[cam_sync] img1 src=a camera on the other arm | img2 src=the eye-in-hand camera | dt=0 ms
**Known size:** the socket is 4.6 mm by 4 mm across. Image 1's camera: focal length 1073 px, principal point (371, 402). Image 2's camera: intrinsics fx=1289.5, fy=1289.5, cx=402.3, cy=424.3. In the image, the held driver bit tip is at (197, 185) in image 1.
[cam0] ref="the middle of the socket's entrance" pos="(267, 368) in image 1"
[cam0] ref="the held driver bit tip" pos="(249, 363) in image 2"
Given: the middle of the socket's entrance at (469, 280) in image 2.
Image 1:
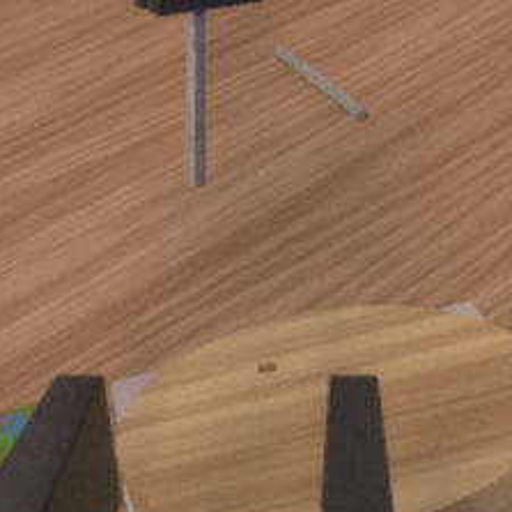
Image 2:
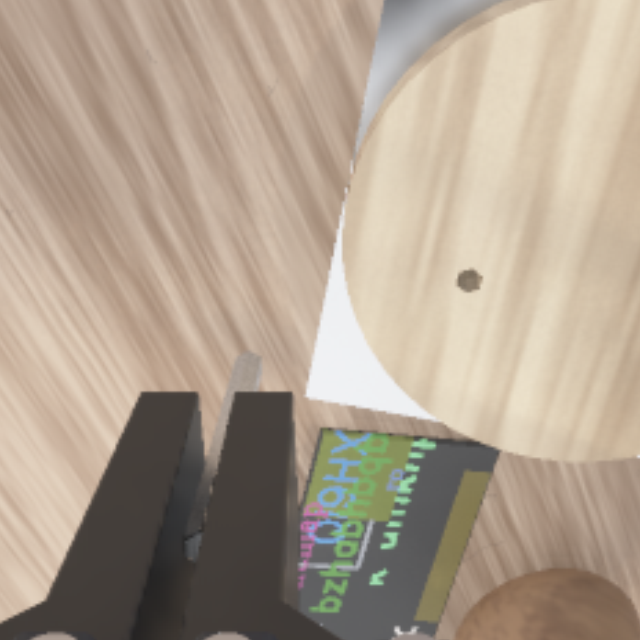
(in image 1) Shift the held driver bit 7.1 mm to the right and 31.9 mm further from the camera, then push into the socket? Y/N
No. That move goes the wrong way. Tilt the held driver bit's back end 10.9° to the left, pivoting on its tip. Turn it 11.8° clockwise, as seen from its back end. Shift the held driver bit 7.1 mm to the right and 31.9 mm nearer to the camera. Then push it straight in.
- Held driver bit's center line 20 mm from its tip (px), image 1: (196, 89)
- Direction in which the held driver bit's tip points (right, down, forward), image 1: [-0.07, 0.89, 0.45]
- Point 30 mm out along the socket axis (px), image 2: (475, 377)
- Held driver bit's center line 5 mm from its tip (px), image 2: (246, 375)
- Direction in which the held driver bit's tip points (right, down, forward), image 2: [-0.02, -0.39, 0.92]
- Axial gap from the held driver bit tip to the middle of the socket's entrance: 29.9 mm
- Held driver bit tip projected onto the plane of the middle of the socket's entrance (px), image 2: (269, 268)
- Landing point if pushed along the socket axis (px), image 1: (222, 310)
